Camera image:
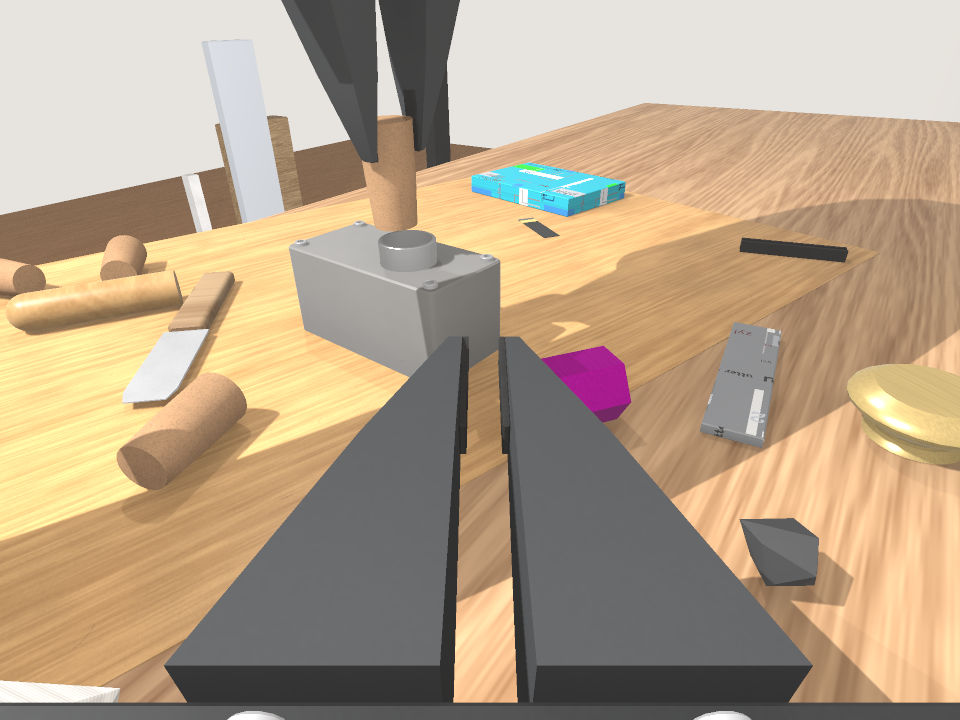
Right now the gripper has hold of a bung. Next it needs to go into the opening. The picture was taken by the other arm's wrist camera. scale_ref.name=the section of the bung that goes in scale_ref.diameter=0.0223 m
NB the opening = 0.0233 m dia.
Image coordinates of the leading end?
(396, 224)
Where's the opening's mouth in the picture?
(407, 238)
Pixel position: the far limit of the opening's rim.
(406, 230)
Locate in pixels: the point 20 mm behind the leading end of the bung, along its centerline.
(391, 180)
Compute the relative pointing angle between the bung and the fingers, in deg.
0
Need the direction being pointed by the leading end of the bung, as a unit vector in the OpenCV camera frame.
[0.04, 0.86, 0.51]
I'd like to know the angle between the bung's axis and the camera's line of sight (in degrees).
73
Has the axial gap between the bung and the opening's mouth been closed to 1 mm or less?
no
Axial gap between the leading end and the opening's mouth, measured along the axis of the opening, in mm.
5.2 mm
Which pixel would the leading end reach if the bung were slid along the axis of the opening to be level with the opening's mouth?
(397, 235)
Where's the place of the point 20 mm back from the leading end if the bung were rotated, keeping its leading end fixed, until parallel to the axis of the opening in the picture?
(392, 180)
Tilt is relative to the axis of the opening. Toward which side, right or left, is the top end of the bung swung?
left
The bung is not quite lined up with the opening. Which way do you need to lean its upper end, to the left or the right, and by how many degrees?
To the right, 2°
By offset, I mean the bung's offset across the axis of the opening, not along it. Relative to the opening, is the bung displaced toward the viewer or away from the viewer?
Away from the viewer
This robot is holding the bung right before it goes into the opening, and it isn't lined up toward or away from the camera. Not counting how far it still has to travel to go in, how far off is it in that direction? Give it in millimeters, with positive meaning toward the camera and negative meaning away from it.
-5.3 mm
